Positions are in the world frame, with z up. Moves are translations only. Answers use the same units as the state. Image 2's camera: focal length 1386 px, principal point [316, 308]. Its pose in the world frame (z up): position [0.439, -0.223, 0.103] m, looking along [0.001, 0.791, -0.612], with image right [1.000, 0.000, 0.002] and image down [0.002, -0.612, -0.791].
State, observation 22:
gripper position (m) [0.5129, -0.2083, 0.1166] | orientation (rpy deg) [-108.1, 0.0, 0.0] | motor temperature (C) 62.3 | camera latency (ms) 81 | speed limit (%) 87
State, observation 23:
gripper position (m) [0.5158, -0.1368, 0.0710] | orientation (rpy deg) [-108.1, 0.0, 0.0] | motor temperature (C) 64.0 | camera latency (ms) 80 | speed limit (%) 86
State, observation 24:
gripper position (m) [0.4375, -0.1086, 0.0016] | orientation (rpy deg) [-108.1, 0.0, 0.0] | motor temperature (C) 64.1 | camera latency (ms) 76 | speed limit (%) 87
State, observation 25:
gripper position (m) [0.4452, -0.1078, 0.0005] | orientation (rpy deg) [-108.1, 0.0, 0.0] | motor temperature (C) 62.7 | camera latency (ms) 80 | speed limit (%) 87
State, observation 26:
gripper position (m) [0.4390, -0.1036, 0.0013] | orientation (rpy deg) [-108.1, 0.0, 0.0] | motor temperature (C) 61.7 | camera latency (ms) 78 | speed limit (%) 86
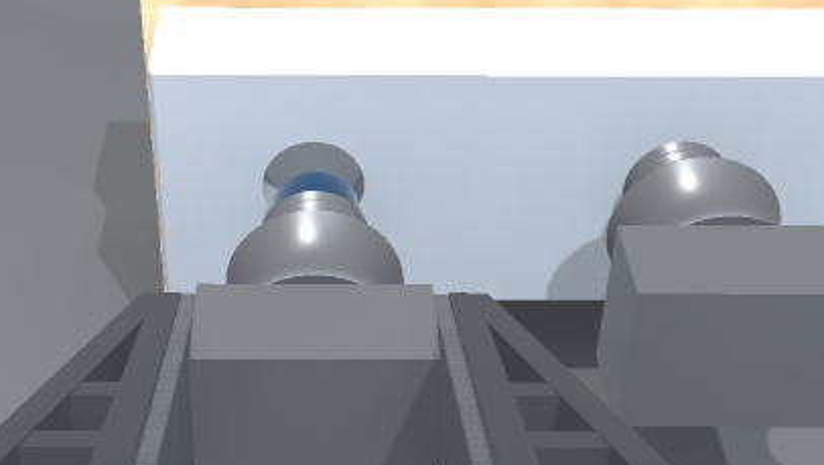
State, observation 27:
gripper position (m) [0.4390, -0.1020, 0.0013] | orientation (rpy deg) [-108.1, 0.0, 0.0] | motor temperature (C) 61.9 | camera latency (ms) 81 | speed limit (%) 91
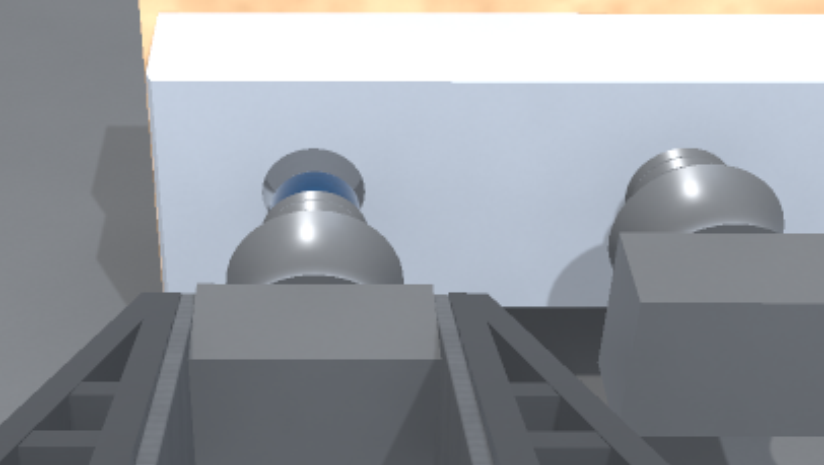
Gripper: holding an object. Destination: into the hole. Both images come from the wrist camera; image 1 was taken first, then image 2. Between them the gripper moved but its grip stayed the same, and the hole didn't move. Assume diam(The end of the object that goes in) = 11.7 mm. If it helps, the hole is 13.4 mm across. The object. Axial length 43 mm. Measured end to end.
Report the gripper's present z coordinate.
0.0013 m
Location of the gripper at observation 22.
[0.5129, -0.2083, 0.1166]
